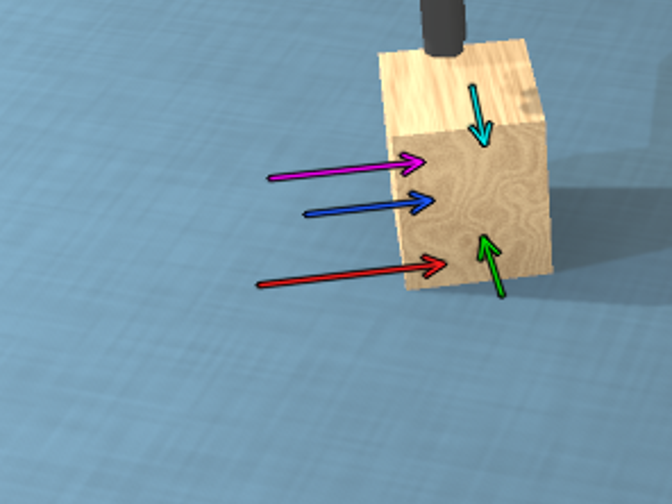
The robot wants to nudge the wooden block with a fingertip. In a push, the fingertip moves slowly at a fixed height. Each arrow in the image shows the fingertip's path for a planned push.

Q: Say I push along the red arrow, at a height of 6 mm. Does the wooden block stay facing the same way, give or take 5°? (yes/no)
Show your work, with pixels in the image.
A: The push goes from (259, 285) to (442, 264).
In the image, it goes mostly right.
The center of mass is at (465, 163). Projected to the push's height, it's at (469, 221).
The push's line passes below the center of mass.
Pushing right, below the center of mass, turns it counterclockwise.
Answer: no
